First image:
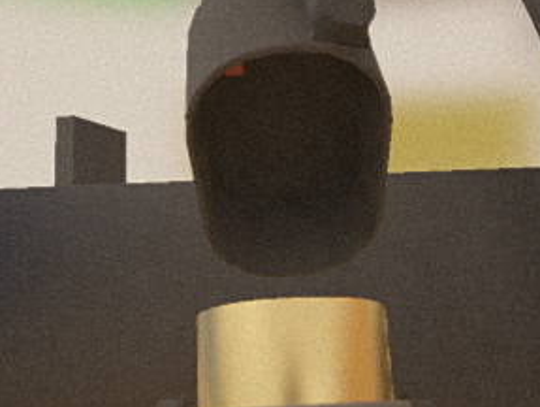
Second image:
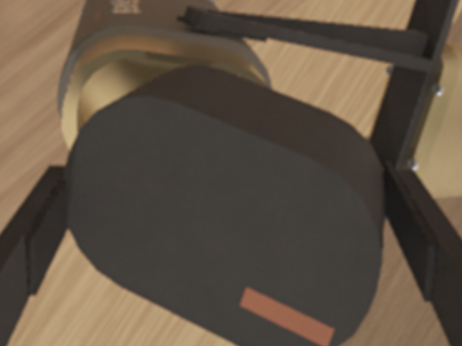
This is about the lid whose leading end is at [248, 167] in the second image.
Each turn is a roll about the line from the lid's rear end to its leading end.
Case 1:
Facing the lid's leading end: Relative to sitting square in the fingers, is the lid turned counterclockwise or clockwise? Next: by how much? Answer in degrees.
Counterclockwise, 17°
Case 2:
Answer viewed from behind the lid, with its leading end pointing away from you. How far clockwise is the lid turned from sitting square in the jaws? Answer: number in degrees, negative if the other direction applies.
17
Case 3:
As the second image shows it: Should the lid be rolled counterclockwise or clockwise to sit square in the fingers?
Counterclockwise
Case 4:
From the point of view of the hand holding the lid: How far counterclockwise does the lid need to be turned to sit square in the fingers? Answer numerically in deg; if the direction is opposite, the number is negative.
17
